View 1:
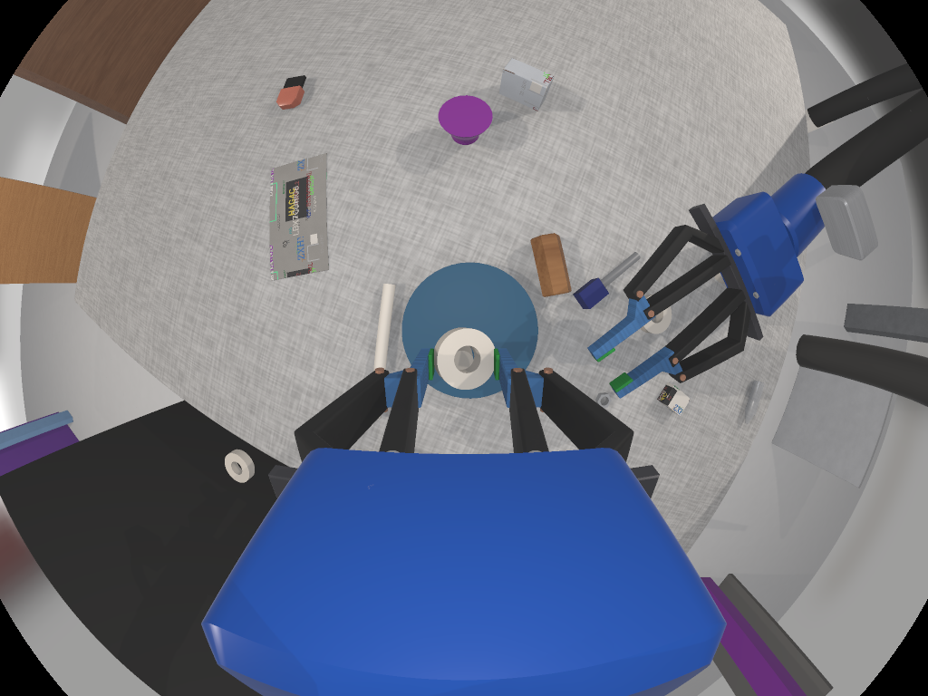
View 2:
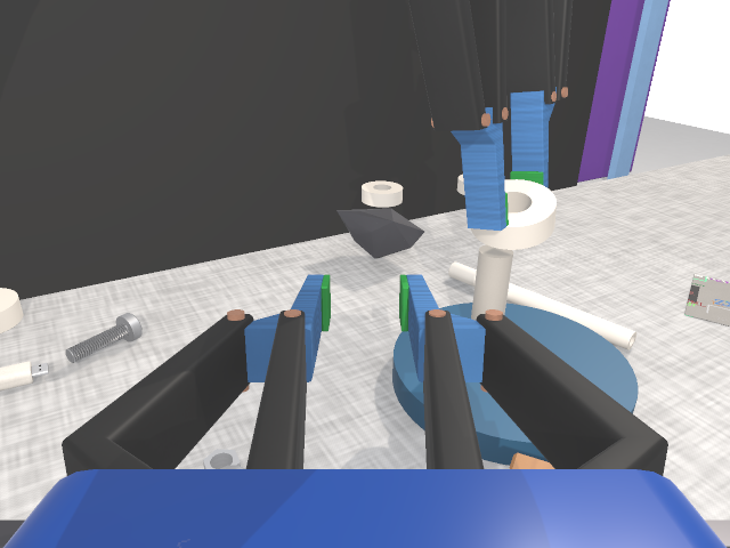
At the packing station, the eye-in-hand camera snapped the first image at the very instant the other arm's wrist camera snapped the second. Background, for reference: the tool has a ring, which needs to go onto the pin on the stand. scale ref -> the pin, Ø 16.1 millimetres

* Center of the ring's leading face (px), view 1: (461,356)
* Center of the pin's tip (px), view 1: (461,362)
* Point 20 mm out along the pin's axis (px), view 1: (461,367)
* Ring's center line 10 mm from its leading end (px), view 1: (466,358)
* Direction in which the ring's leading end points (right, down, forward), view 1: [-0.29, -0.10, 0.95]
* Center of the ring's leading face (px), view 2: (512,224)
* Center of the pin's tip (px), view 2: (496,251)
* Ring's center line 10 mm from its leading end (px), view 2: (512,206)
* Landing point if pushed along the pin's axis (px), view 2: (507,254)
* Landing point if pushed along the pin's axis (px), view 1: (461,353)
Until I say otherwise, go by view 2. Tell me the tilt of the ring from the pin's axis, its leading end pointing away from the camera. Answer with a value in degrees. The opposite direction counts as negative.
16
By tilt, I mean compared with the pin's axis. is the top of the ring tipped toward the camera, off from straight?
yes
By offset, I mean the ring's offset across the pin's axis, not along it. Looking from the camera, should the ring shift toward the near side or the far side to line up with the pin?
Far side
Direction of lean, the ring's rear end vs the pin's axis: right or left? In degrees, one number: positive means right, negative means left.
-6
